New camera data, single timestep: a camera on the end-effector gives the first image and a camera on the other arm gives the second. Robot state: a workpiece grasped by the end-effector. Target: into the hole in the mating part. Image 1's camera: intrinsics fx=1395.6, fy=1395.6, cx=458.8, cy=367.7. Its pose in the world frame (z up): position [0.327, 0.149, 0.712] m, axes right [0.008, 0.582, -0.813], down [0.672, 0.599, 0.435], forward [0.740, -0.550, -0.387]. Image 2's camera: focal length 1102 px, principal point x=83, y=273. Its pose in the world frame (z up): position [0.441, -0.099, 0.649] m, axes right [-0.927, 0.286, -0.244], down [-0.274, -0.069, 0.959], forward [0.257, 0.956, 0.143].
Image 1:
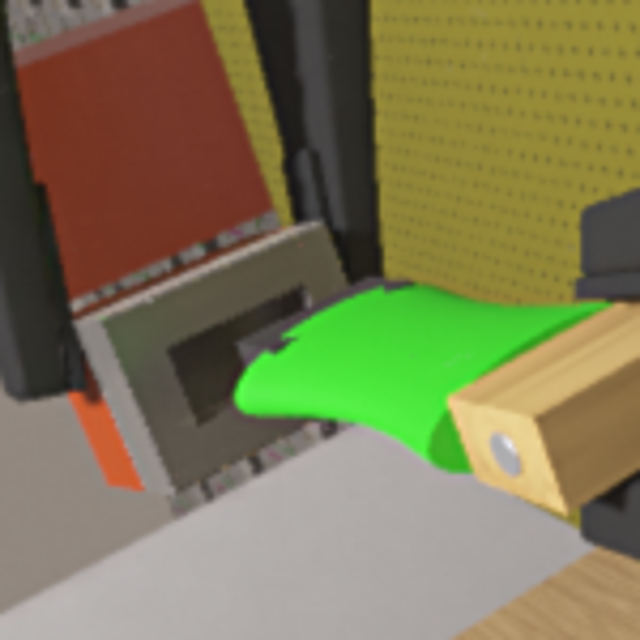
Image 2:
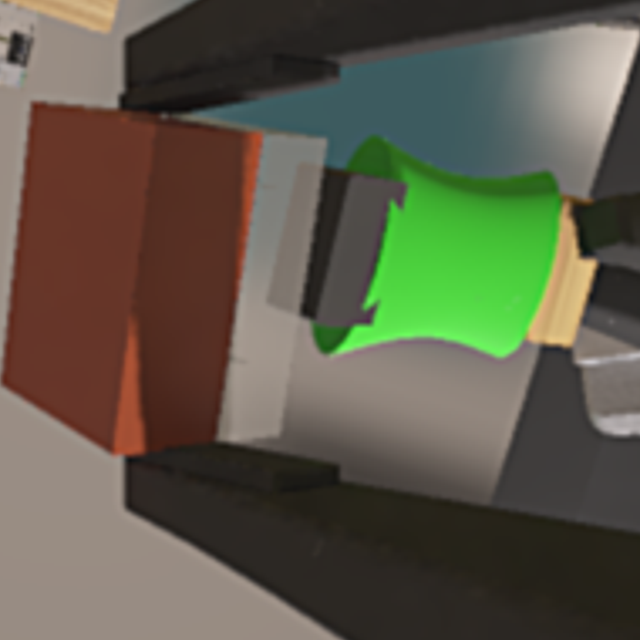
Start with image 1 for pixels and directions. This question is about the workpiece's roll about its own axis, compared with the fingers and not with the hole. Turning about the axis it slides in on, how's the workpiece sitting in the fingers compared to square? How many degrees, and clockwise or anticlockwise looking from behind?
26 degrees anticlockwise

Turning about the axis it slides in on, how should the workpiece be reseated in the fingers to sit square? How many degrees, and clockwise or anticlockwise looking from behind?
26 degrees clockwise

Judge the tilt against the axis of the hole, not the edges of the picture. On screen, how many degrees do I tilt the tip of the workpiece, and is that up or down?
5°, down

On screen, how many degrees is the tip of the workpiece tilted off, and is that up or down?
5°, up

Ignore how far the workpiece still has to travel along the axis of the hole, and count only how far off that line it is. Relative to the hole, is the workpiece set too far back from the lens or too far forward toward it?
Too far back from the lens, 3 mm.

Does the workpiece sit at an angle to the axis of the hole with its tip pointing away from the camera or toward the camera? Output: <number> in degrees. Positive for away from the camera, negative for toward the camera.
+3

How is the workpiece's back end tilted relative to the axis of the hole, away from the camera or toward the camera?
toward
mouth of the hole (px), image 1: x=252, y=353
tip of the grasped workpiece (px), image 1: x=314, y=342
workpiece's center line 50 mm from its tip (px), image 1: x=546, y=381
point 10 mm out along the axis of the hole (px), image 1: x=287, y=352
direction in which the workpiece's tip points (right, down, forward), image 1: [-0.52, -0.09, 0.85]
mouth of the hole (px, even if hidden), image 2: x=234, y=267
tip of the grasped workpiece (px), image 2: x=306, y=242
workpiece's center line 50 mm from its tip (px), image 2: x=514, y=263
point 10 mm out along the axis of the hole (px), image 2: x=294, y=267
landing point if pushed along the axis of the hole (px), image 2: x=238, y=241
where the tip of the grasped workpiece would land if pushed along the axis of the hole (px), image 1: x=273, y=344

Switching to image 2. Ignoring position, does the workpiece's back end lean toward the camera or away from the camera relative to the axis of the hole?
away

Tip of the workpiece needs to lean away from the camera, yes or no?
Yes
